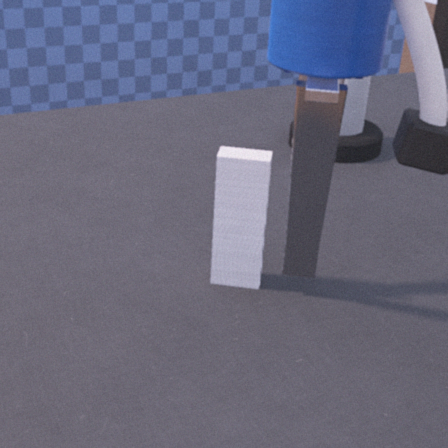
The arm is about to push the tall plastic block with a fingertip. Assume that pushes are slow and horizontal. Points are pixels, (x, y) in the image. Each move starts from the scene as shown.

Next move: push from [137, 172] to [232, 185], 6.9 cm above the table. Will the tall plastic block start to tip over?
Yes.

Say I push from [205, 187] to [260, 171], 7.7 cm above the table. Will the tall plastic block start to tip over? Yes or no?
Yes
